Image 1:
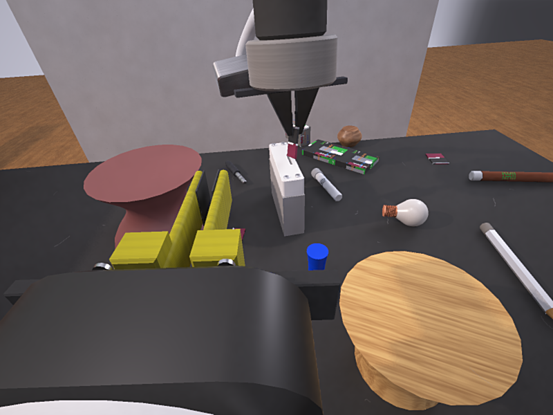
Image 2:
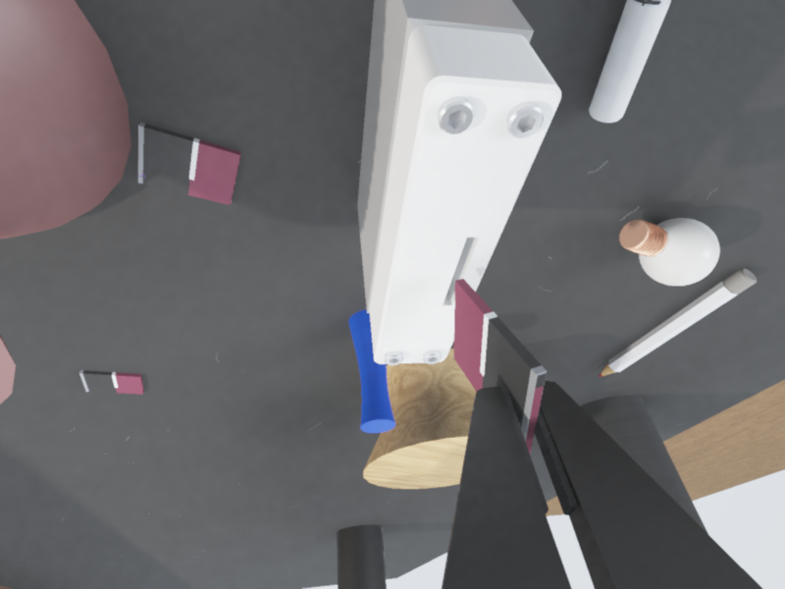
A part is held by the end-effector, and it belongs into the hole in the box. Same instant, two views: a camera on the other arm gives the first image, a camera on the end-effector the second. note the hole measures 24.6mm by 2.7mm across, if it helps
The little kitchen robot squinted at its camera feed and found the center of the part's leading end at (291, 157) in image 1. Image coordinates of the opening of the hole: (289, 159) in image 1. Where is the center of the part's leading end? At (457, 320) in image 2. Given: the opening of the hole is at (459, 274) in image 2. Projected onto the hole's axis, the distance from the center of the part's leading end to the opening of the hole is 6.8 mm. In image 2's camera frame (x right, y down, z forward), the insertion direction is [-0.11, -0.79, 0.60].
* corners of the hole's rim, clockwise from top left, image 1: (285, 154), (288, 154), (292, 164), (290, 164)
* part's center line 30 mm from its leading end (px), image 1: (294, 128)
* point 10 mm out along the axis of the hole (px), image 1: (289, 151)
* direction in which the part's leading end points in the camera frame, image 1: [-0.08, 0.95, 0.30]
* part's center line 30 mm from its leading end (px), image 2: (527, 411)
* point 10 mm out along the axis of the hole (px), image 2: (468, 308)
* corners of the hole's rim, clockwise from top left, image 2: (467, 236), (479, 237), (452, 305), (442, 305)
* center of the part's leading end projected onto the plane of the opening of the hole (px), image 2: (452, 297)
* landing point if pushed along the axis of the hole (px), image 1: (291, 163)

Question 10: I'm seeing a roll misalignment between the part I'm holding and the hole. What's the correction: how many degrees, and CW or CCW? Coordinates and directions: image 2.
7° CW

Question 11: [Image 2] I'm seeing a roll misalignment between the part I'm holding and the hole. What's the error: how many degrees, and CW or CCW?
7° CCW

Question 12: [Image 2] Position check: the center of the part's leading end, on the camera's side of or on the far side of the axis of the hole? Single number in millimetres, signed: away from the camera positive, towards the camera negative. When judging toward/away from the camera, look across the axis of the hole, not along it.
9

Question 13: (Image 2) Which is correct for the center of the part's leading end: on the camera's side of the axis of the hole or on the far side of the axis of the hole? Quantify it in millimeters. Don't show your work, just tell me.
far side, 9 mm

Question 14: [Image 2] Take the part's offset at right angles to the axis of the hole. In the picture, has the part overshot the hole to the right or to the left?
It has overshot to the left.

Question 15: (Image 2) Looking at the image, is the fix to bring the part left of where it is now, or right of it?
The fix is to bring it right.

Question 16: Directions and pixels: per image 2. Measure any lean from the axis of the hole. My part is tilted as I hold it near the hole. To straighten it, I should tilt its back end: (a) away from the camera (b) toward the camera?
a

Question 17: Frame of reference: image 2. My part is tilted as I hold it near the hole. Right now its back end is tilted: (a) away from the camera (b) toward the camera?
b

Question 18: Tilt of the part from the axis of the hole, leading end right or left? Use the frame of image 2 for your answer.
left

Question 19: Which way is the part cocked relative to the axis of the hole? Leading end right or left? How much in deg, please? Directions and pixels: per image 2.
left, 17°
